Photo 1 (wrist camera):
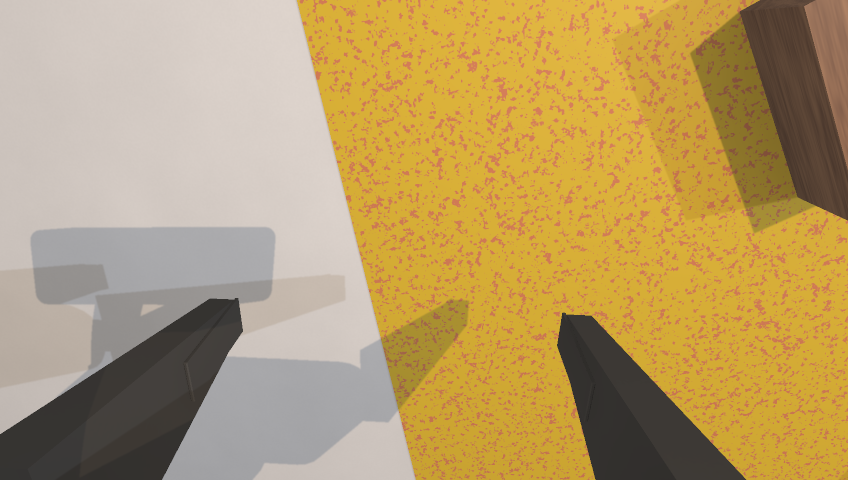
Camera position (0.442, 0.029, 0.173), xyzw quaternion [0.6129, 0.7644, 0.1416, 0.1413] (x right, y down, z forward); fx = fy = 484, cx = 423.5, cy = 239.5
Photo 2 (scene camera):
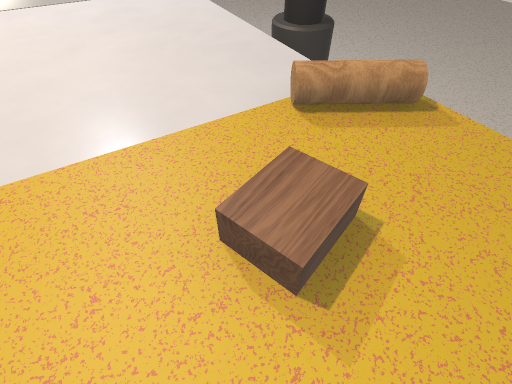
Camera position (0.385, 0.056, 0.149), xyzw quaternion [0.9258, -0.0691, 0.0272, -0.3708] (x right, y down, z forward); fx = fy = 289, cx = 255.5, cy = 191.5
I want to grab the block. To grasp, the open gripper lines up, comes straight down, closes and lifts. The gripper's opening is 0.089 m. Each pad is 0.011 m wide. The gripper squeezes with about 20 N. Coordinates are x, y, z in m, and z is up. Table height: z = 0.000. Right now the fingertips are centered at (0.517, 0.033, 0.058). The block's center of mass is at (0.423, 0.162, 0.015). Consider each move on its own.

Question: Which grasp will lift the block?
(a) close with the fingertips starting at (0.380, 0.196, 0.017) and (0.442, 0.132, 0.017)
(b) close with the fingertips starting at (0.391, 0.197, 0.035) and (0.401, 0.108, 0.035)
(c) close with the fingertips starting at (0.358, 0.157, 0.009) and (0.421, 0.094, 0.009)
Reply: (a)
